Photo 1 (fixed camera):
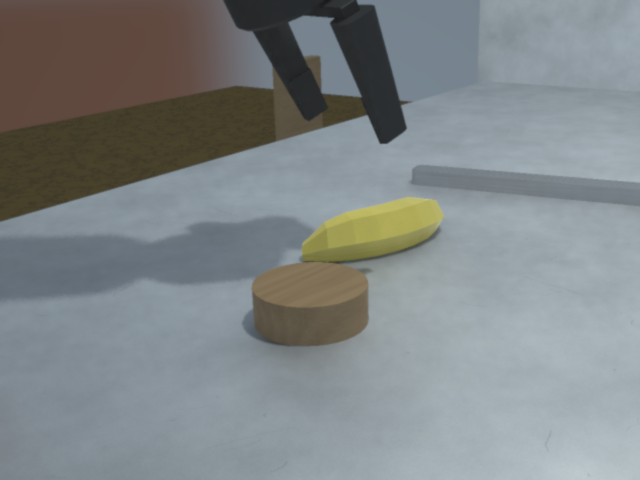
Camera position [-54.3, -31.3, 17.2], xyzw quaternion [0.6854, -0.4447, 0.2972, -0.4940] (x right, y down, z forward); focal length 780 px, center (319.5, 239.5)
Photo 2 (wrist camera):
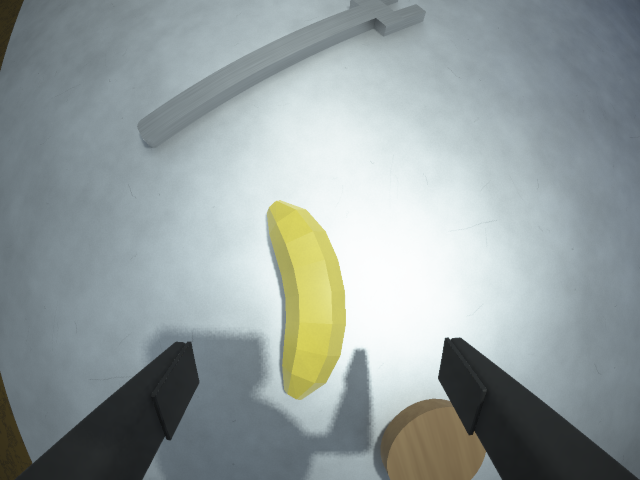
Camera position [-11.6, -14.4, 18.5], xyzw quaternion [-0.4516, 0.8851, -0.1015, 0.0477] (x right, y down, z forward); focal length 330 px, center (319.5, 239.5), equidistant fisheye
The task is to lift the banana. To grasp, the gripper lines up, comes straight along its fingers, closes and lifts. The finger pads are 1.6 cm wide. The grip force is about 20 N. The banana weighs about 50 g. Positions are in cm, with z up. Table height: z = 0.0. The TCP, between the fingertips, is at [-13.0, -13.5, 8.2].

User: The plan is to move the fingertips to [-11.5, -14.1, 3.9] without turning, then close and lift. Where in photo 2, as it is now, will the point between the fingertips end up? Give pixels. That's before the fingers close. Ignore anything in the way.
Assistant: [309, 315]

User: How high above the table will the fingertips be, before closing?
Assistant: 3.9 cm

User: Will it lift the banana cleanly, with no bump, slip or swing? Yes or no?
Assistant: No

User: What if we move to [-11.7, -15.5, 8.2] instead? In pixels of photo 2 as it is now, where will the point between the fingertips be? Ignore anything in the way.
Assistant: [347, 295]

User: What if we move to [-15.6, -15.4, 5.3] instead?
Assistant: [395, 376]

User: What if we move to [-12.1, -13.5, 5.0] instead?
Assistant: [306, 338]

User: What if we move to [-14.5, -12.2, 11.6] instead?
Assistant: [315, 473]
